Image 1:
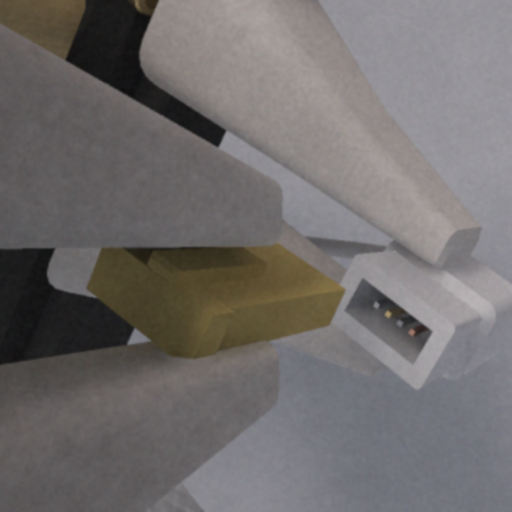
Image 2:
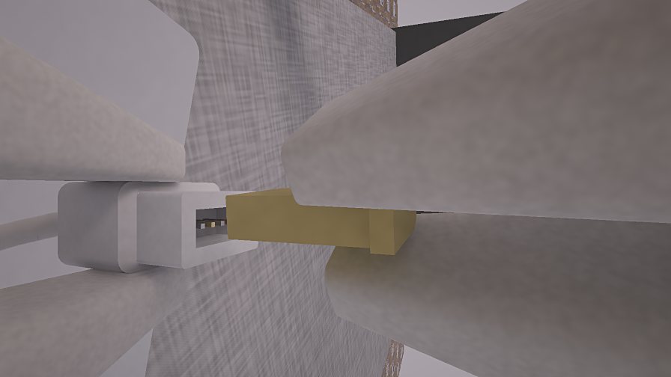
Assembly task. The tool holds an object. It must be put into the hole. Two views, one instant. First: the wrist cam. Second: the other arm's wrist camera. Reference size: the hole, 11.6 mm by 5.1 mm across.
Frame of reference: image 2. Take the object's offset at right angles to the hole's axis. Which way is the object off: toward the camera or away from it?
Toward the camera, 7.0 mm.
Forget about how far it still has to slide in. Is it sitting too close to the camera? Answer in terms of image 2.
Yes
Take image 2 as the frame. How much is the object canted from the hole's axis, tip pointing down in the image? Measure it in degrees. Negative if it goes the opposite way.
1
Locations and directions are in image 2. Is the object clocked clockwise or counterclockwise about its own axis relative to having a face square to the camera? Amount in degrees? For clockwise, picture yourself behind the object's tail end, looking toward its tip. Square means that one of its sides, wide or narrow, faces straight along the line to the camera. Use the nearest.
Counterclockwise, 8°
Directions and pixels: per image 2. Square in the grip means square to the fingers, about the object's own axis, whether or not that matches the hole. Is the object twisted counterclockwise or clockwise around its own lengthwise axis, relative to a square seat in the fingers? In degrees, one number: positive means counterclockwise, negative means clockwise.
-28
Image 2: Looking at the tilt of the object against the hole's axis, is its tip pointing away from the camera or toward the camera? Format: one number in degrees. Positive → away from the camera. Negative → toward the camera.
1
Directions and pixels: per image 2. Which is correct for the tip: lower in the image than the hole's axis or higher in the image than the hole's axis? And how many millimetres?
Higher, 2.0 mm
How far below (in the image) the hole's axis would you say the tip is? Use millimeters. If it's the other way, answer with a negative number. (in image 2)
-2.0
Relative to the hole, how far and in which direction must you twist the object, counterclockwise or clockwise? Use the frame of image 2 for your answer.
Twist it 4° clockwise.
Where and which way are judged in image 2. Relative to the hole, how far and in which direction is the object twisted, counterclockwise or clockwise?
It's twisted 4° counterclockwise.
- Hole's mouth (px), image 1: (387, 320)
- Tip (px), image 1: (301, 281)
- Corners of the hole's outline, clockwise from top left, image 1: (362, 277), (433, 331), (413, 365), (344, 310)
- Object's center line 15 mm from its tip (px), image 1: (175, 297)
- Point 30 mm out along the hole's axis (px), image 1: (163, 392)
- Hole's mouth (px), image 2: (225, 224)
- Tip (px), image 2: (257, 210)
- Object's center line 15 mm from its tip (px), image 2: (381, 212)
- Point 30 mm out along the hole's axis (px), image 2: (435, 235)
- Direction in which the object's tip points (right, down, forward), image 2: [-0.93, 0.01, 0.38]
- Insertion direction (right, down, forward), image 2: [-0.93, 0.00, 0.37]
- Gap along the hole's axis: 10.3 mm
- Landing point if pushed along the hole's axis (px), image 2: (190, 208)
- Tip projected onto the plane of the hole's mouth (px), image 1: (358, 272)
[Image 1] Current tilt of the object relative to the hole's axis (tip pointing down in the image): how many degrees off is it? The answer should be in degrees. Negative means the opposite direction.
1
